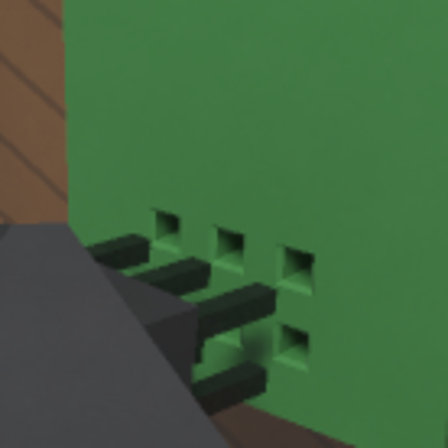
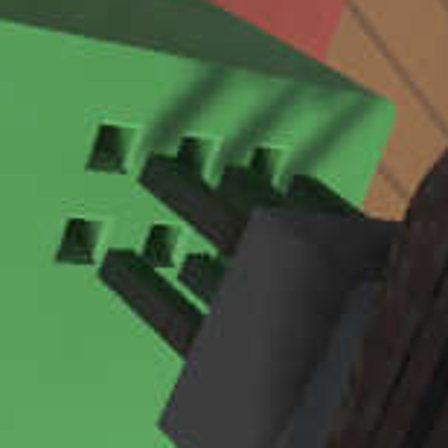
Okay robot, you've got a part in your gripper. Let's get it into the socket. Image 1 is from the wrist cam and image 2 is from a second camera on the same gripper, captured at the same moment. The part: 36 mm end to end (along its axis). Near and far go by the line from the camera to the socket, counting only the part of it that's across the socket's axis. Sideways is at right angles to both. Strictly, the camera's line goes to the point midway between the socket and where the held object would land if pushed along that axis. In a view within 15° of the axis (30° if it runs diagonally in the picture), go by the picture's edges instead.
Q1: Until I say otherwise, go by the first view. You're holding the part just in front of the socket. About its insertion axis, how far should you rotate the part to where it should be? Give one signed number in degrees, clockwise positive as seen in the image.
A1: -2°
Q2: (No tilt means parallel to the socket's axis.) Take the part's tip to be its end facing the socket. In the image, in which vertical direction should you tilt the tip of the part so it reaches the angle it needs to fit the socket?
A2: Up
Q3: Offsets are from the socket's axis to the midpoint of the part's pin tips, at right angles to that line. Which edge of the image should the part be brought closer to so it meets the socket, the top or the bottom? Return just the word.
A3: top
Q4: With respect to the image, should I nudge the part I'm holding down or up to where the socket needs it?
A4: up
